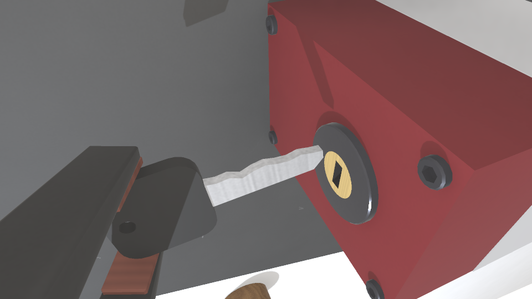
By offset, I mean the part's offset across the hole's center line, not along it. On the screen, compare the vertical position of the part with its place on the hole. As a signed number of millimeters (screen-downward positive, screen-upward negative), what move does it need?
+8 mm

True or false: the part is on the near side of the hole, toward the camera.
True

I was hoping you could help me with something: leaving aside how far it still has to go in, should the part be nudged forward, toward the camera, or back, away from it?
back

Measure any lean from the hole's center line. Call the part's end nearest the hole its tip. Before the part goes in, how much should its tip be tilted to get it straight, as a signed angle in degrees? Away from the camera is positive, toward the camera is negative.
+6°

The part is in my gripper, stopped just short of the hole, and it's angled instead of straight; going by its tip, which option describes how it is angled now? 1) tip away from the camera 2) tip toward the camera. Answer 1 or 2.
2

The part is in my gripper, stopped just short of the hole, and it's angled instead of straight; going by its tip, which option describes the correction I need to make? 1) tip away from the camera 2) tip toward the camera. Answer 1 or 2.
1

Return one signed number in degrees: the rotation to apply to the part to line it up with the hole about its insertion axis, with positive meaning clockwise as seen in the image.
6

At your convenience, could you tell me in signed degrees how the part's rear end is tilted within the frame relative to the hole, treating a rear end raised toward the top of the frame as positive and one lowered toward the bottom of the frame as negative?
-2°

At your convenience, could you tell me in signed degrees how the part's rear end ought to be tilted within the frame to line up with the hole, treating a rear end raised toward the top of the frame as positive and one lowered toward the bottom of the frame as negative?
+2°
